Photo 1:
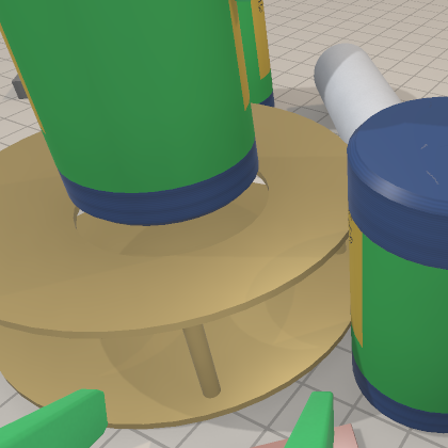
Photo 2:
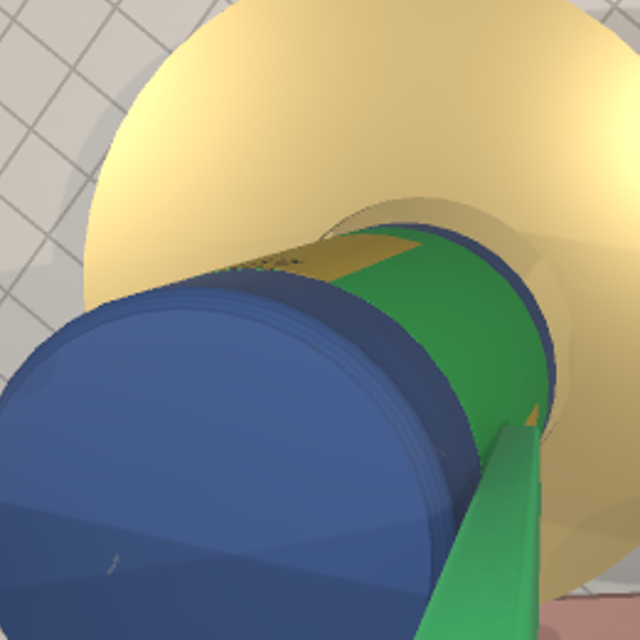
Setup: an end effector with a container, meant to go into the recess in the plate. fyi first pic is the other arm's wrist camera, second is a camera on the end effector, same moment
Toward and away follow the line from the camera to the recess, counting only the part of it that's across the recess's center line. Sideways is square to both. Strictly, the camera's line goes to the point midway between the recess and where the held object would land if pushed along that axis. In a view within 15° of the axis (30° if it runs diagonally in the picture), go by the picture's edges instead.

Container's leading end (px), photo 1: (168, 176)
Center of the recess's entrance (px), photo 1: (174, 198)
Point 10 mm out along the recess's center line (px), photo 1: (166, 168)
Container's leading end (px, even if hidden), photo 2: (412, 367)
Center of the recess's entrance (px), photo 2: (424, 348)
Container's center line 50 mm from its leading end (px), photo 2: (296, 463)
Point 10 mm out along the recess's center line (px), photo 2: (408, 361)
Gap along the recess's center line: 8.2 mm
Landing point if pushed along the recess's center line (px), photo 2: (425, 357)
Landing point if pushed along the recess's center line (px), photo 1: (174, 201)
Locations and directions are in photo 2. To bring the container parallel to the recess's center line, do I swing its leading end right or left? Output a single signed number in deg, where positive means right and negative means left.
0
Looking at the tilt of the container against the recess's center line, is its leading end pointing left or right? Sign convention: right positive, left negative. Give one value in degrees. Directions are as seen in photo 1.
0
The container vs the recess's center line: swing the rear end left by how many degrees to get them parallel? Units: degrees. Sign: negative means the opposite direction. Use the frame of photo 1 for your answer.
0
